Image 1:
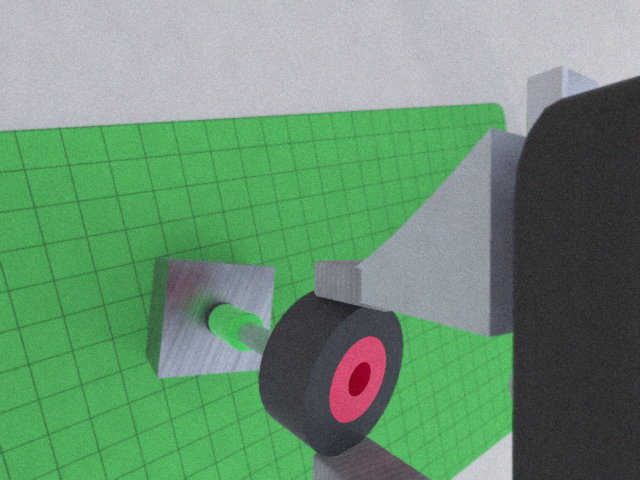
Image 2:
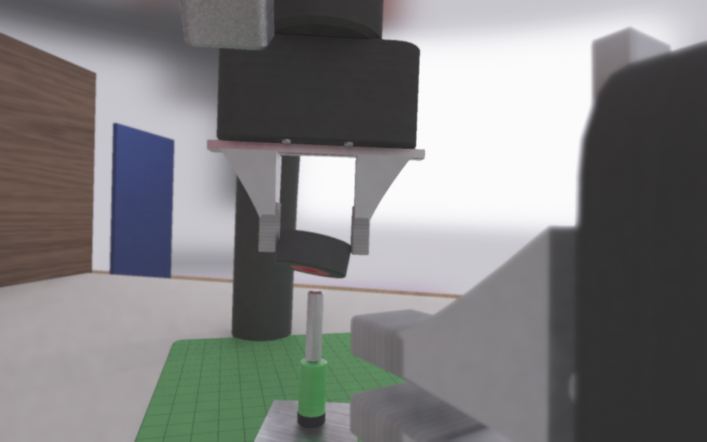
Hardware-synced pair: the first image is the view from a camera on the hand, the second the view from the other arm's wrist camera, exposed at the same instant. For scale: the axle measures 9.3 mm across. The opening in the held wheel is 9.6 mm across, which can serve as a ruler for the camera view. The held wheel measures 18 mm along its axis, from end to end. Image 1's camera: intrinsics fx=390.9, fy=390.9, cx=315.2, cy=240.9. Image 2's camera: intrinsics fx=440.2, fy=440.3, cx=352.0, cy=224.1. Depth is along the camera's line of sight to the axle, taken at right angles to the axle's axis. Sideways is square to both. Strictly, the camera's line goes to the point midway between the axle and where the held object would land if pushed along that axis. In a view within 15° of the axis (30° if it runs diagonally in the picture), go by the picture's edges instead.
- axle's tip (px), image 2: (315, 290)

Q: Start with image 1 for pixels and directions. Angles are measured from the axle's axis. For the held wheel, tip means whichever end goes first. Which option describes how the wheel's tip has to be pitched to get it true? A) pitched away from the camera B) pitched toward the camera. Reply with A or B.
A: A

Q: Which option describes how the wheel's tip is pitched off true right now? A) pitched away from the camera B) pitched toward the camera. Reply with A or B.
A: B
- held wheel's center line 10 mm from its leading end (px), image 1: (337, 367)

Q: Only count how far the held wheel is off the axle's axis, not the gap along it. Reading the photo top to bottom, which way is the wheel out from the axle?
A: Toward the top
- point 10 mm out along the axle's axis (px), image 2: (316, 272)
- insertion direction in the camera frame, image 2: [-0.04, 1.00, 0.03]
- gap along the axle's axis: 11 mm
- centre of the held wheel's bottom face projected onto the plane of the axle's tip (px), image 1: (295, 345)
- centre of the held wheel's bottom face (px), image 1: (313, 354)
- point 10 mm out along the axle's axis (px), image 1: (308, 366)
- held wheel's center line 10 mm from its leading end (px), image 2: (313, 253)
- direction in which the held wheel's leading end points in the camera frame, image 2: [-0.20, 0.95, -0.23]
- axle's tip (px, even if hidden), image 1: (293, 357)
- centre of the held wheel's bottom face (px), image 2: (309, 270)
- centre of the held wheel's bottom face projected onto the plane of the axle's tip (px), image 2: (309, 289)
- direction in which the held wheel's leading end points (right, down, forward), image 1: [-0.70, -0.18, 0.69]
